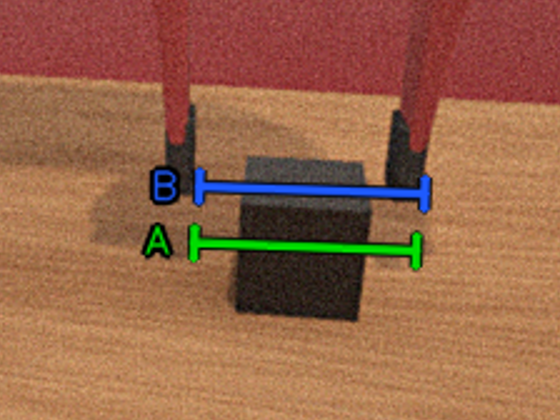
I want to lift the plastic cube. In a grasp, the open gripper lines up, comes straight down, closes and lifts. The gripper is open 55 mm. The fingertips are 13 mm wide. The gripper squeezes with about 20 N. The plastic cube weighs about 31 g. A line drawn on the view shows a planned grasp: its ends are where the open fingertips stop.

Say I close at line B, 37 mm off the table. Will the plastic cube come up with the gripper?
No.
